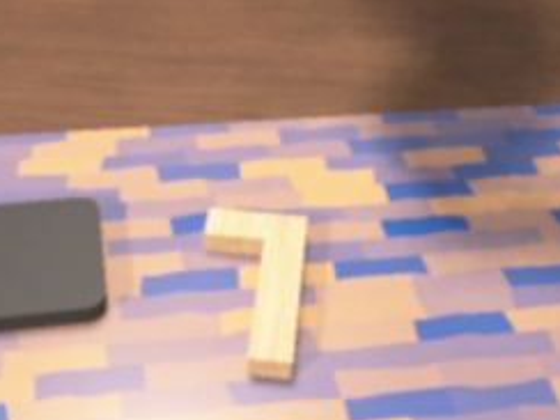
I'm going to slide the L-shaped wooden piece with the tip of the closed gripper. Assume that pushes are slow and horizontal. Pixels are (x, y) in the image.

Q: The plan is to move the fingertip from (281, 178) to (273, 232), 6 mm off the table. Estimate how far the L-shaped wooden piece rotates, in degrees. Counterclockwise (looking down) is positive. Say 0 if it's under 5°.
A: 0
